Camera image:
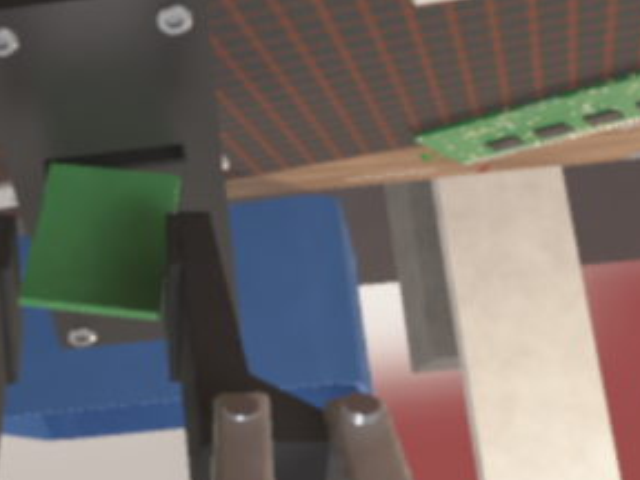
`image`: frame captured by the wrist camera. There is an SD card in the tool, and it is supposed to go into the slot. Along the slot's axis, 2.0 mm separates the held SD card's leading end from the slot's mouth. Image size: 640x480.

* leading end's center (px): (114, 172)
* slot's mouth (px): (113, 161)
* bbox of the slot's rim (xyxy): [43, 145, 184, 176]
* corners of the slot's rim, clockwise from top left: (43, 161), (181, 145), (184, 161), (47, 176)
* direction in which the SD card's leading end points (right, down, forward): [0.15, -0.75, 0.65]
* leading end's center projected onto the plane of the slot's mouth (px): (114, 165)
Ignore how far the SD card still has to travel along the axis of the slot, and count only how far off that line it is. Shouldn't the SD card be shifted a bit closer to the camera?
Yes
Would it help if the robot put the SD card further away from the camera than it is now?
No
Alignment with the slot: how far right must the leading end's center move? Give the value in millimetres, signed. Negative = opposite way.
0
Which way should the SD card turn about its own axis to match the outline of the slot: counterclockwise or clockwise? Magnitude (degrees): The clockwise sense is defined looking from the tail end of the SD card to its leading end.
counterclockwise, 8°
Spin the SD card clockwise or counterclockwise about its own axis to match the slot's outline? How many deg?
counterclockwise, 8°
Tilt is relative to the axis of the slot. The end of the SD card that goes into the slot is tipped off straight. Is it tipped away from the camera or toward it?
toward
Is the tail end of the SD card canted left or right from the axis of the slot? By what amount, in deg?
left, 9°
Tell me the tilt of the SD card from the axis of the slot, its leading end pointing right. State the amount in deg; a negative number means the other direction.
9
